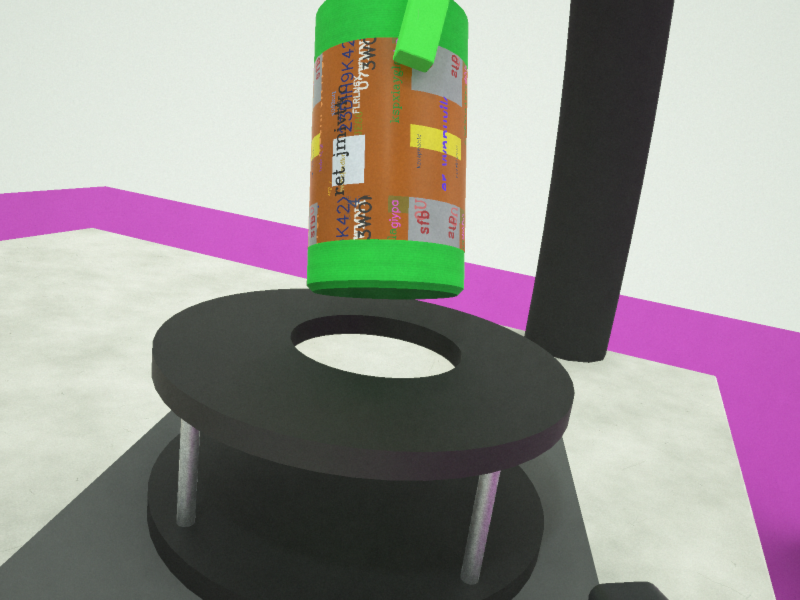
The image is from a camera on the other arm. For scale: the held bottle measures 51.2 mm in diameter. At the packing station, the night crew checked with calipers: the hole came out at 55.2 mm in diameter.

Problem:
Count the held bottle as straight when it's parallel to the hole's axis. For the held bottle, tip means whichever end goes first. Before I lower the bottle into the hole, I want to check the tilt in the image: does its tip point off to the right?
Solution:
Yes
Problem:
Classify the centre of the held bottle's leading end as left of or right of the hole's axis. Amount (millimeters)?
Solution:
Right, 1 mm
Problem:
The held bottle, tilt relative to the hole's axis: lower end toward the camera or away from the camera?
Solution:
Toward
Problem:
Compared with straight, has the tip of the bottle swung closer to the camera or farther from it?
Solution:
closer
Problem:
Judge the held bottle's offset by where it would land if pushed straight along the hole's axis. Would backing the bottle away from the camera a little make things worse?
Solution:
Yes
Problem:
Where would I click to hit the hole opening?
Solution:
(377, 342)
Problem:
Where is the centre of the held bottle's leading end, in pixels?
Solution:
(385, 294)
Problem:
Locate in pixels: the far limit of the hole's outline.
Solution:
(380, 316)
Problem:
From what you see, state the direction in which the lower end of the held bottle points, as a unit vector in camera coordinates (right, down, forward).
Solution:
[-0.02, 1.00, -0.07]
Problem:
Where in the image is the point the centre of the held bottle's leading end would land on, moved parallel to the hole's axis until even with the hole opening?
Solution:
(379, 334)
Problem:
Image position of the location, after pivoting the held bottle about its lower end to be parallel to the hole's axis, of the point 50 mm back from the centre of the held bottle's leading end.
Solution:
(406, 138)
